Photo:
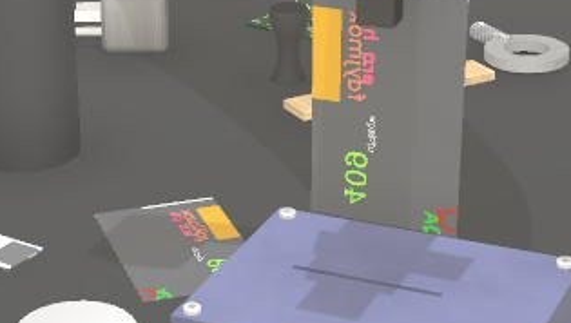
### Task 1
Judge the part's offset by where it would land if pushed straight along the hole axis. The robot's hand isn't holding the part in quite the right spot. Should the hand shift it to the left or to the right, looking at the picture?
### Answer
It should shift it to the left.
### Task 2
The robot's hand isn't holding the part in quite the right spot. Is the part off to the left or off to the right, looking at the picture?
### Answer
It's off to the right.
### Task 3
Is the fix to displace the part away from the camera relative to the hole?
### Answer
No
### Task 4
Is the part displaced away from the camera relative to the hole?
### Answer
Yes
